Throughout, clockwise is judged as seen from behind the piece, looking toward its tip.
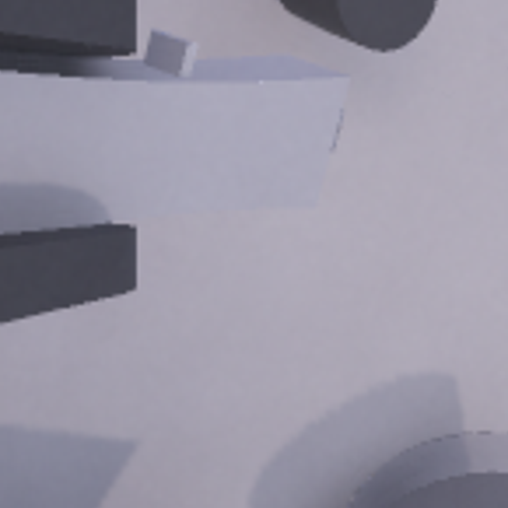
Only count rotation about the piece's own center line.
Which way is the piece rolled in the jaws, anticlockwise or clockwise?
Clockwise
